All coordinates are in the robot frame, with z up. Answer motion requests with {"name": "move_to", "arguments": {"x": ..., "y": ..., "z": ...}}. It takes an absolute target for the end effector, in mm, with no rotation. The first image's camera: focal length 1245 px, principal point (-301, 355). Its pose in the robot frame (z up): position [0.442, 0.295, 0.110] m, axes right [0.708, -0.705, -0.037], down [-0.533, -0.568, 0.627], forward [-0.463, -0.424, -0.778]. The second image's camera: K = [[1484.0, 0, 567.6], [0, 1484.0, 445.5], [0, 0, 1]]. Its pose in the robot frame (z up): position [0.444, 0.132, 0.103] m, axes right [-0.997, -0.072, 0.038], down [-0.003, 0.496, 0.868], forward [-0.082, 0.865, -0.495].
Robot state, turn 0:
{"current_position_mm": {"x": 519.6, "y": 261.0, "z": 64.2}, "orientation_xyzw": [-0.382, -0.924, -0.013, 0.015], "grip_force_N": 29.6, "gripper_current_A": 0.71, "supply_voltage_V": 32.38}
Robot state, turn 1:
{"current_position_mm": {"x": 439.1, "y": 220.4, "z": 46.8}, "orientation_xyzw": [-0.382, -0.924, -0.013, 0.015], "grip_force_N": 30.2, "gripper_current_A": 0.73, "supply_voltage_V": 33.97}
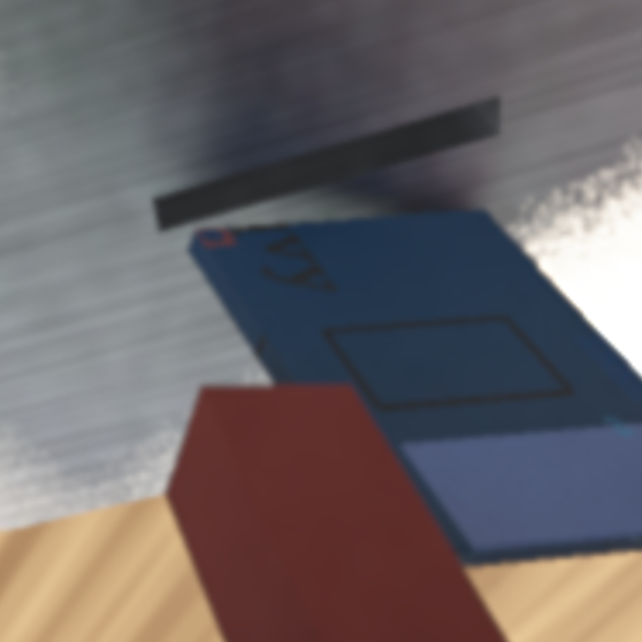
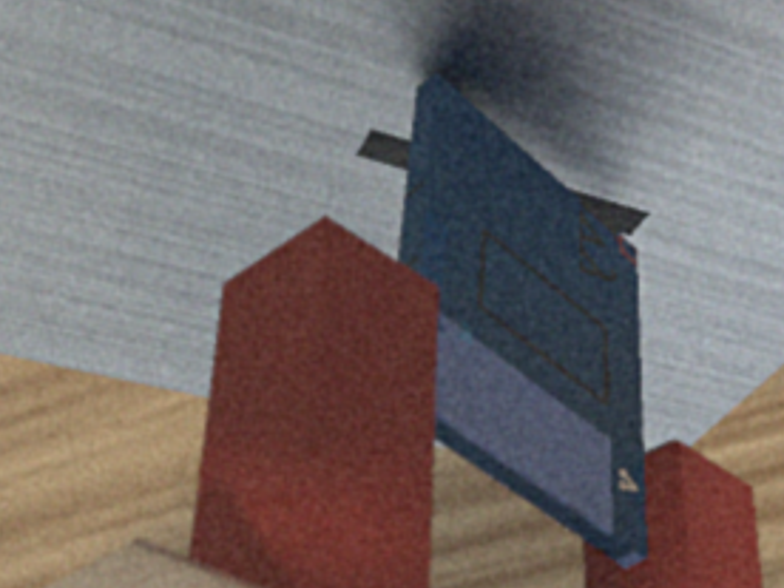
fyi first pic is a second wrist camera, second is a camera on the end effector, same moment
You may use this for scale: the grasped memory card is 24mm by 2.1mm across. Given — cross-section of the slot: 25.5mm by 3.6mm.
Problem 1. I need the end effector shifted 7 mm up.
{"name": "move_to", "arguments": {"x": 439.1, "y": 220.4, "z": 53.8}}
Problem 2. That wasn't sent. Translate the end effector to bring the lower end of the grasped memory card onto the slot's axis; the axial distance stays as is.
{"name": "move_to", "arguments": {"x": 440.9, "y": 224.6, "z": 46.8}}
